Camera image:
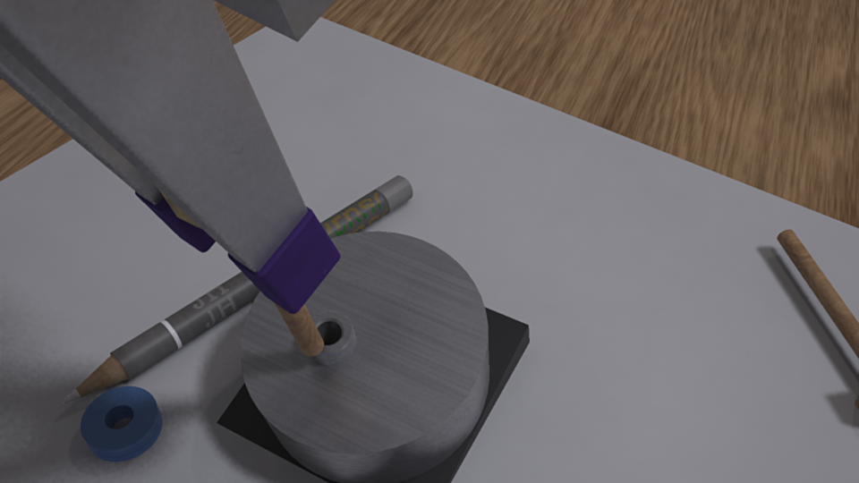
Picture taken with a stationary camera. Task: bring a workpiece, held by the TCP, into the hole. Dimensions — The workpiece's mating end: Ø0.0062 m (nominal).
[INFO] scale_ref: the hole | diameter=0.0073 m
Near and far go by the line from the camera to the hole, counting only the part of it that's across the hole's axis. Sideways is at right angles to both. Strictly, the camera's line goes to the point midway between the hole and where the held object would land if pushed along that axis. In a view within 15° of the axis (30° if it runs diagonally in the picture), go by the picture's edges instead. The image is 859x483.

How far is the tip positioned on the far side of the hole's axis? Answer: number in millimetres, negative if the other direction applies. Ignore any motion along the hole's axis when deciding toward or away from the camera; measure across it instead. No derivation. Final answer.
-2.9
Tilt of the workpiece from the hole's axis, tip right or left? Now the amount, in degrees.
right, 2.1 deg
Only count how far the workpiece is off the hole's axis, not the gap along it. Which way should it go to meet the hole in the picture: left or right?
Right
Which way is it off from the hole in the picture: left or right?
Left
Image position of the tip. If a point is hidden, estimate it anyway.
[312, 345]
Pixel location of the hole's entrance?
[328, 331]
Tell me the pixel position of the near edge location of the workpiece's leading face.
[316, 355]
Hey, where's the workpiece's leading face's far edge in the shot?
[308, 336]
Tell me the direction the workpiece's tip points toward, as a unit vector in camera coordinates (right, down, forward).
[0.10, 0.54, 0.83]
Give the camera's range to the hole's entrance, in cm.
20.8 cm
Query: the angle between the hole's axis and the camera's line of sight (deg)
30.6 deg
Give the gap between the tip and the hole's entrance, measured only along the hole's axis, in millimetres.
1.7 mm
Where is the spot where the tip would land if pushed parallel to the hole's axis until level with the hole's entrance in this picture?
[313, 348]
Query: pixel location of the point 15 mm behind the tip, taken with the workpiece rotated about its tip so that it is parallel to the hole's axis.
[299, 317]
